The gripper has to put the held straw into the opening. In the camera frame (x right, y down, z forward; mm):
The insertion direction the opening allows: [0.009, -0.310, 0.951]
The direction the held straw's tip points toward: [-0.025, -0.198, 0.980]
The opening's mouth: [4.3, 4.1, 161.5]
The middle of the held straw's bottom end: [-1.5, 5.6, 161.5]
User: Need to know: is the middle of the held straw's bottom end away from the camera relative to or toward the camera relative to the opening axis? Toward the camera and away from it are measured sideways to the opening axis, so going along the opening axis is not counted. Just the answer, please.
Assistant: Away

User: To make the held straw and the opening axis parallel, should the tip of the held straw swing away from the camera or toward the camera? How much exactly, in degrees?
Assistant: Toward, 7°

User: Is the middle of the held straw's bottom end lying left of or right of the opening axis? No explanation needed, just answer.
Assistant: Left

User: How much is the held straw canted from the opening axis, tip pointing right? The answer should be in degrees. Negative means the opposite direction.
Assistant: -2
